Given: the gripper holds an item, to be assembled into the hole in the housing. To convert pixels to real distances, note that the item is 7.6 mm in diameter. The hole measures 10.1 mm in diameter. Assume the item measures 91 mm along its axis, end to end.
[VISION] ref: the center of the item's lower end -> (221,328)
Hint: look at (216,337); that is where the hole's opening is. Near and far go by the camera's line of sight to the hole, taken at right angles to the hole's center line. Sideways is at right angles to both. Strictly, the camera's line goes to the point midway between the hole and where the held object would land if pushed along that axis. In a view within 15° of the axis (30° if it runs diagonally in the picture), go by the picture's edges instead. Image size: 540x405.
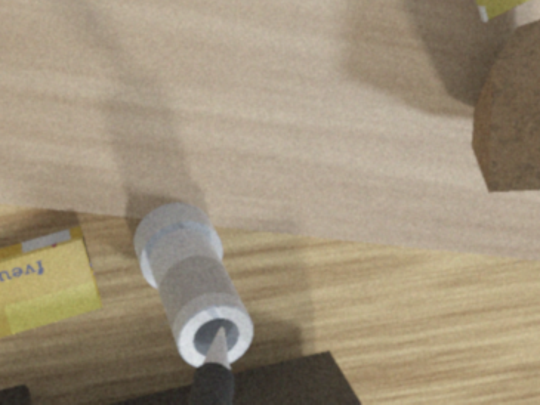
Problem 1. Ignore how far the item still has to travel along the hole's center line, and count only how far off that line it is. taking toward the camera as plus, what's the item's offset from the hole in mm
+2.7 mm
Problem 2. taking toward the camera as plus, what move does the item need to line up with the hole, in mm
-2.7 mm
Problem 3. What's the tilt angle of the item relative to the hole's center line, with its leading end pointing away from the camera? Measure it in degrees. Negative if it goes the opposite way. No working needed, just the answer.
+11
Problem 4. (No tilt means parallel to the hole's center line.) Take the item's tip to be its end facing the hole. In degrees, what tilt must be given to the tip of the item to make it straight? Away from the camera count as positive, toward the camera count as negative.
-11°
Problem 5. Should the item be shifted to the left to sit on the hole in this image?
Yes
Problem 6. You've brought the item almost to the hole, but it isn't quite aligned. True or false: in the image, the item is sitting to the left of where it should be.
False
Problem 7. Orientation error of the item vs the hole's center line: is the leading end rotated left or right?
right
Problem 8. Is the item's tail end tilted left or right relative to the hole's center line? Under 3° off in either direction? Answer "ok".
left
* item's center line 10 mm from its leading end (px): (216,361)
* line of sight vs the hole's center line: 44°
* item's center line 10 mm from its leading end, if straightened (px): (237,363)
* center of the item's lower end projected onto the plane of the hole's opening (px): (220,325)
